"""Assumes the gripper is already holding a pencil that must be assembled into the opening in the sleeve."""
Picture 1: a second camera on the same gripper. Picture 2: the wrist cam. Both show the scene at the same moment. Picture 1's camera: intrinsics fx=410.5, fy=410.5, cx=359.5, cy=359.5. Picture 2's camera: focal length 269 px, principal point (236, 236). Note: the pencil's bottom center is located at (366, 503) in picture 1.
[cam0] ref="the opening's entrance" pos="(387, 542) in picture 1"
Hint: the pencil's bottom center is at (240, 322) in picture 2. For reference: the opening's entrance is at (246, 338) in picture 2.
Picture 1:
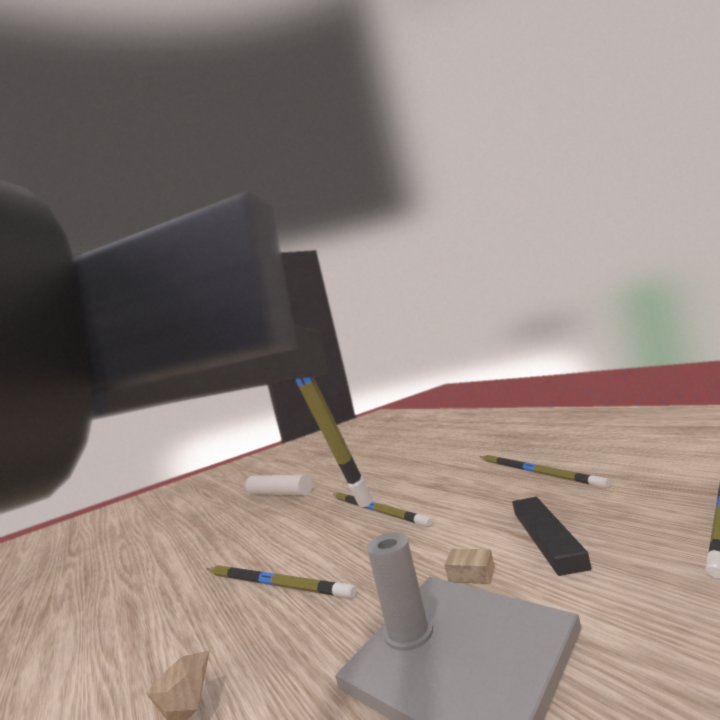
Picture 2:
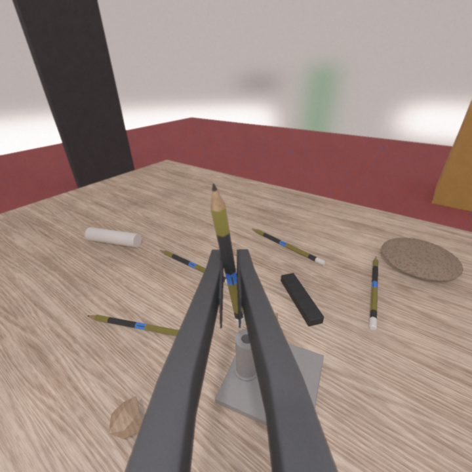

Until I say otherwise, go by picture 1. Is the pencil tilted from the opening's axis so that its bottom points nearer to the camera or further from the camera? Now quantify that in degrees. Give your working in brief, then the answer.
If it were straight, the pencil would be seen about 70° from end-on
It's seen about 55° from end-on
Its top leans 70 - 55 = 15° nearer to the camera, so its bottom points further from the camera
So: 15° further
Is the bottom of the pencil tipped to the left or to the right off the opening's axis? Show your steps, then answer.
Bottom at (366, 503)
50 mm back along its center line: (321, 413)
If it were straight, that would be at (341, 399)
The difference has a component of 21.2 px to the left
At about 2.23 px/mm, that's 21.2 / 2.23 = 9.5 mm
Its top leans asin(9.5 / 50) = 11° that way, so its bottom points to the right
So: Right
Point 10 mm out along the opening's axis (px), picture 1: (382, 522)
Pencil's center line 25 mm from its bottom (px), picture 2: (237, 309)
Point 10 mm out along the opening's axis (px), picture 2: (246, 330)
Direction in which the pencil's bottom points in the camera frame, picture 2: [0.09, 0.64, 0.77]
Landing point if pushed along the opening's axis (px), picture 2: (240, 339)
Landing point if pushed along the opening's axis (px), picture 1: (376, 544)
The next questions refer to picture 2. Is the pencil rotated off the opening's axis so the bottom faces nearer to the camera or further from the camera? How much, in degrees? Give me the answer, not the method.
18° further
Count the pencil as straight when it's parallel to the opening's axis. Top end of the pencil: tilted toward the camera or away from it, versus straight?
Toward
